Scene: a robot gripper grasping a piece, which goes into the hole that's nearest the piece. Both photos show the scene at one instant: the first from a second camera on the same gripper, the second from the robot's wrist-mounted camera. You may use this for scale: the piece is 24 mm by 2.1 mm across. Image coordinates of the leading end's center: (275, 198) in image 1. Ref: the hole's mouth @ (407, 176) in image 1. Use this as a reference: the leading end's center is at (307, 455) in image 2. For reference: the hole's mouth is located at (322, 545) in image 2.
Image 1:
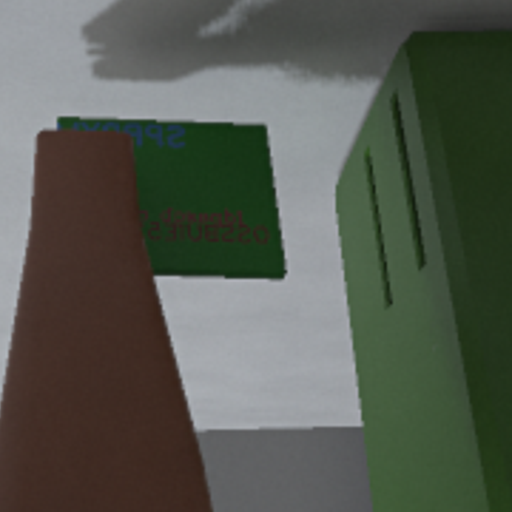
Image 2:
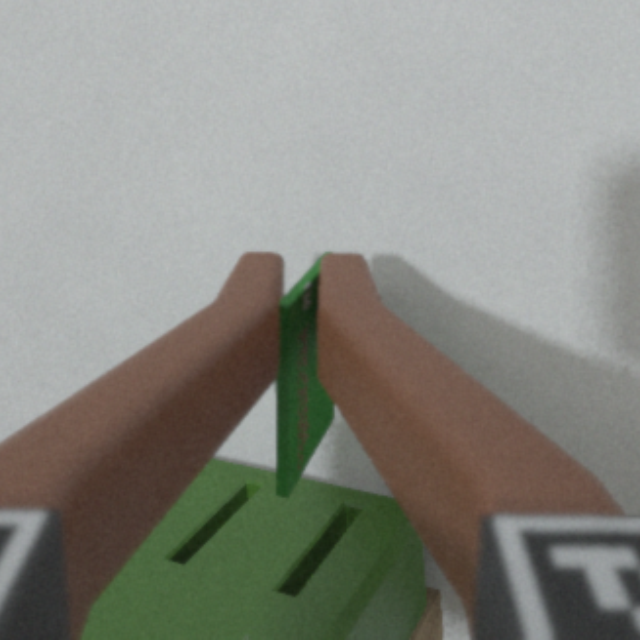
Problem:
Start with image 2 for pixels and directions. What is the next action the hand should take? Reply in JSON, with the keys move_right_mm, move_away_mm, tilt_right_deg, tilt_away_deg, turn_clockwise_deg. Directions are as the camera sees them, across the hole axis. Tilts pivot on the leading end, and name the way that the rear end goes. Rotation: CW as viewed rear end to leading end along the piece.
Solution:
{"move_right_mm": 1.1, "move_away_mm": 3.5, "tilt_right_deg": -5, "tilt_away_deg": 3, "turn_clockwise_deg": 10}
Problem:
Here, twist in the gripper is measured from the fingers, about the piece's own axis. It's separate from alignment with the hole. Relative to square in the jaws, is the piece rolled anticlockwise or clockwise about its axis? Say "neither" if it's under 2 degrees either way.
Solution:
clockwise
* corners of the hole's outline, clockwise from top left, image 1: (396, 92), (424, 260), (418, 267), (391, 102)
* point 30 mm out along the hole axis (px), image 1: (201, 177)
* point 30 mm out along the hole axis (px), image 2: (307, 387)
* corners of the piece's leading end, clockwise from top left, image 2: (323, 418), (334, 420), (288, 499), (275, 496)
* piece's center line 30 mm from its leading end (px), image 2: (308, 287)
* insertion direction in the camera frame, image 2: [0.08, 0.98, 0.20]
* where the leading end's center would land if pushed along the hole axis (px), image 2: (317, 558)
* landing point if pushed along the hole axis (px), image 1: (412, 197)
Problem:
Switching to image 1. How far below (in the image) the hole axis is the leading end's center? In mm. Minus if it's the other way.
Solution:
3
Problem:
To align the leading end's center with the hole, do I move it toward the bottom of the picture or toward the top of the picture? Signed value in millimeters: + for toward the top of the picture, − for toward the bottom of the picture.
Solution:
3
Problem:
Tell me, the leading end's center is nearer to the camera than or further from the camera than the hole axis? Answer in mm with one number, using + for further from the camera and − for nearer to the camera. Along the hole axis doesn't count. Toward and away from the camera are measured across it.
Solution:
-2
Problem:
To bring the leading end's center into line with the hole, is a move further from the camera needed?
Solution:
yes
